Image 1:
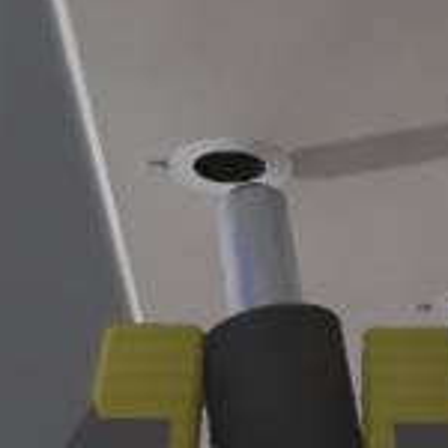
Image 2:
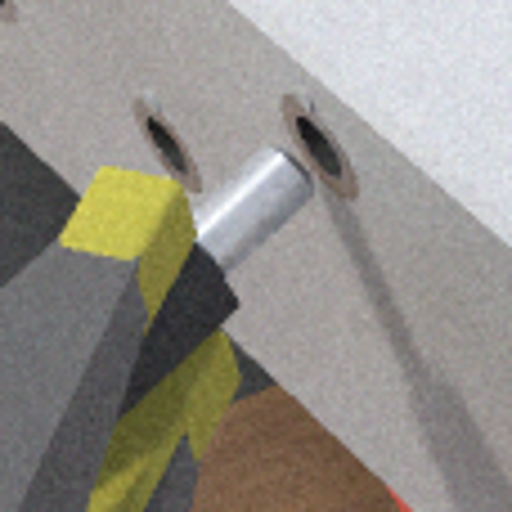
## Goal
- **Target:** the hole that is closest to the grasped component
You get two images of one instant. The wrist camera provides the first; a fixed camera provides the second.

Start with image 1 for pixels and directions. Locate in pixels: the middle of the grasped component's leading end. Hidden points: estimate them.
(250, 195)

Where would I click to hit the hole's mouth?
(229, 166)

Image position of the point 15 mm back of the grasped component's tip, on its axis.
(279, 394)

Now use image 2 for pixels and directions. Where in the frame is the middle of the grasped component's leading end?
(295, 164)

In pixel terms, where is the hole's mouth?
(319, 147)

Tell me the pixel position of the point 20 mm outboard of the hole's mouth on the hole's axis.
(106, 287)

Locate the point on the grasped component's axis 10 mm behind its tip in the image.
(202, 251)

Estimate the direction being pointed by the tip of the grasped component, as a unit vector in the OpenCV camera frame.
[0.66, -0.68, 0.31]

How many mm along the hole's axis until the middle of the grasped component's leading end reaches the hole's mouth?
2 mm

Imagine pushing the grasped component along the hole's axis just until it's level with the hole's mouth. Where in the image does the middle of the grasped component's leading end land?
(313, 152)

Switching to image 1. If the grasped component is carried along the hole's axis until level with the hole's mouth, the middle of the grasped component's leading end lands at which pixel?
(251, 174)

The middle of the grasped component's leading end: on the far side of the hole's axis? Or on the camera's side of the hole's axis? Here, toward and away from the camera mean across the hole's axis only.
far side

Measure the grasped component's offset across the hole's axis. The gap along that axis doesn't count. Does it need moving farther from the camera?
No.

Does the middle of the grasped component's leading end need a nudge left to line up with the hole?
yes

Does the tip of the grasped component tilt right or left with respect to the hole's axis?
left

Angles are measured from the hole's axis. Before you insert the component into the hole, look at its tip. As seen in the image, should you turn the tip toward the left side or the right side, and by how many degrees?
The right side, 10 degrees

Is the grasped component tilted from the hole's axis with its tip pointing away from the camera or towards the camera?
away
